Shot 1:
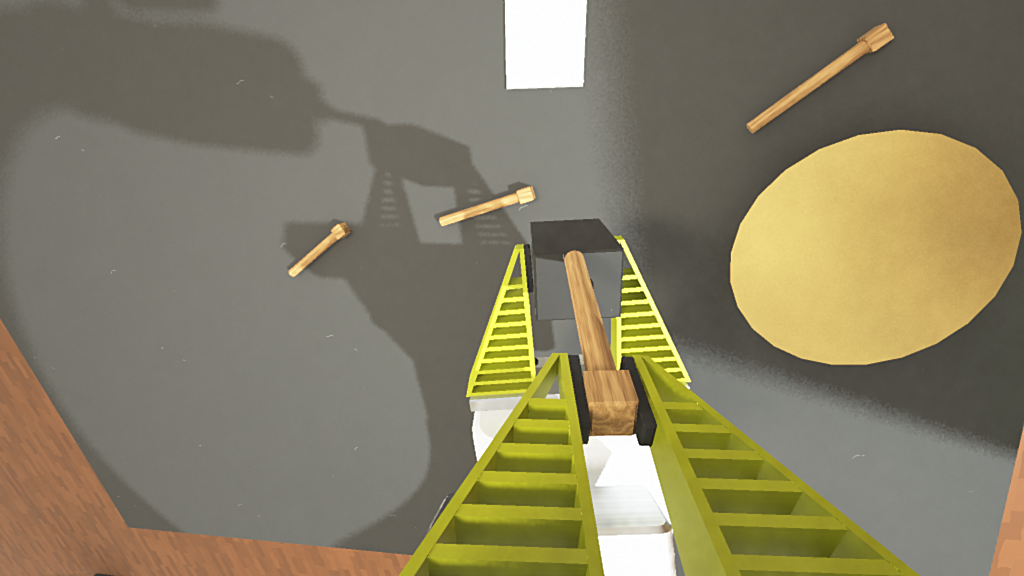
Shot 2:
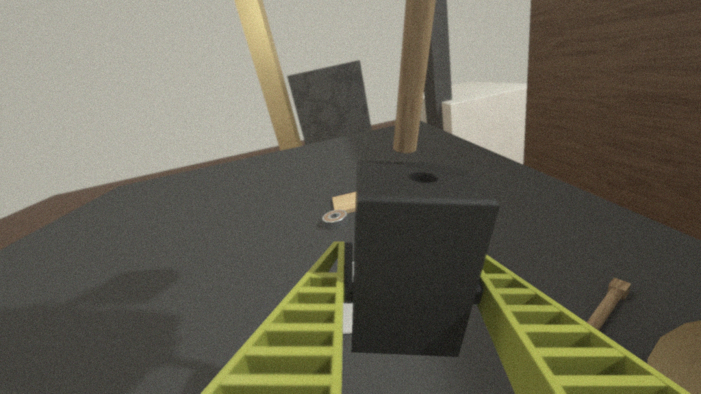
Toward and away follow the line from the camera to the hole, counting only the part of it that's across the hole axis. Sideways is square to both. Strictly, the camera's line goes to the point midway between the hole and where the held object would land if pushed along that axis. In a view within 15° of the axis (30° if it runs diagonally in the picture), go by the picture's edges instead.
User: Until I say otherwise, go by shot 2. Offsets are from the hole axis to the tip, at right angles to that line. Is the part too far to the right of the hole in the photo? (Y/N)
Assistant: N
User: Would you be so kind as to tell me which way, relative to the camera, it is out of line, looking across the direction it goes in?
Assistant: Away from the camera
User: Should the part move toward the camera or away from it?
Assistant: toward
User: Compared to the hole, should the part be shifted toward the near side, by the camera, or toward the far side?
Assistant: Toward the near side, 9.2 mm.
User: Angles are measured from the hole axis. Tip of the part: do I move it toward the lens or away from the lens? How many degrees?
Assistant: Toward the lens, 8°
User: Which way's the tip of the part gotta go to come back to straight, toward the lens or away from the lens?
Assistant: Toward
